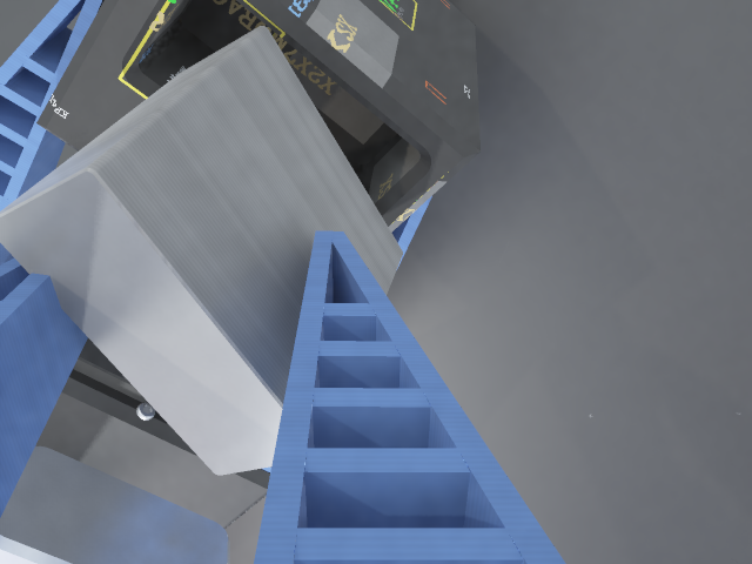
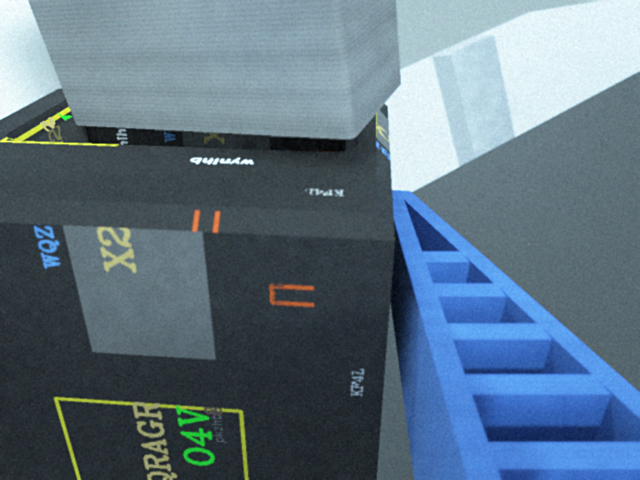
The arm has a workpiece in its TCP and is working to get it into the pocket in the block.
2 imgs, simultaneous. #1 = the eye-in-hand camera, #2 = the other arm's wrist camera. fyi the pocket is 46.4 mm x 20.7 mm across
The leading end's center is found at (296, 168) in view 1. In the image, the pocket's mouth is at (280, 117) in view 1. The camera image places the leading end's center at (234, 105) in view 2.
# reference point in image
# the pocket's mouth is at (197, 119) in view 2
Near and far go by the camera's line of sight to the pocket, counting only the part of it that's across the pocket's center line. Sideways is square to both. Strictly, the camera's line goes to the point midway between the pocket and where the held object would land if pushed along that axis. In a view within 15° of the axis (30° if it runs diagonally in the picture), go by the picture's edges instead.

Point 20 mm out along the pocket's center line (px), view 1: (252, 179)
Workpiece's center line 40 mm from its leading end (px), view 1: (187, 317)
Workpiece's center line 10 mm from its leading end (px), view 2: (218, 35)
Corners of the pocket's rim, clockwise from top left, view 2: (16, 136), (81, 97), (350, 104), (343, 147)
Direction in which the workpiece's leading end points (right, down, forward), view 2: [0.14, 0.83, 0.54]
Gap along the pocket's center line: 3 mm
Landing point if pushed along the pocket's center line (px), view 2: (235, 128)
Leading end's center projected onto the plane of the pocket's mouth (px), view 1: (299, 158)
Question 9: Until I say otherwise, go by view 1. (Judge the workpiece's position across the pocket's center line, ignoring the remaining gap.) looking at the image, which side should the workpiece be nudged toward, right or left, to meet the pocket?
left
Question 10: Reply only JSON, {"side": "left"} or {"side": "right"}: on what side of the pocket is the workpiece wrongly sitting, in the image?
{"side": "right"}
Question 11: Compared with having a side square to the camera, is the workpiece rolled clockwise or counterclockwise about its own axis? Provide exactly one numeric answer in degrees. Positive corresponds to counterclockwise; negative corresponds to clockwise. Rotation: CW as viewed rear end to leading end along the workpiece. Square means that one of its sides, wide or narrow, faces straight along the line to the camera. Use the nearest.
-25
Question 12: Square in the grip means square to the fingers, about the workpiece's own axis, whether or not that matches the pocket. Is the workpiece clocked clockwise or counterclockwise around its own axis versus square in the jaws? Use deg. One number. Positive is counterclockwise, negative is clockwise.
31
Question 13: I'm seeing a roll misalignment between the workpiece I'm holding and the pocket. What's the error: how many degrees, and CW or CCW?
19° CW
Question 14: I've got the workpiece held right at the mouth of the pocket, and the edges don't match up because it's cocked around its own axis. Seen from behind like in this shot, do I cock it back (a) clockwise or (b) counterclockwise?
b
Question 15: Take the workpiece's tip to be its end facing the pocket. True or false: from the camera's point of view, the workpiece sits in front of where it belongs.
False
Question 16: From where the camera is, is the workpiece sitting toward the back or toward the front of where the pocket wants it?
back
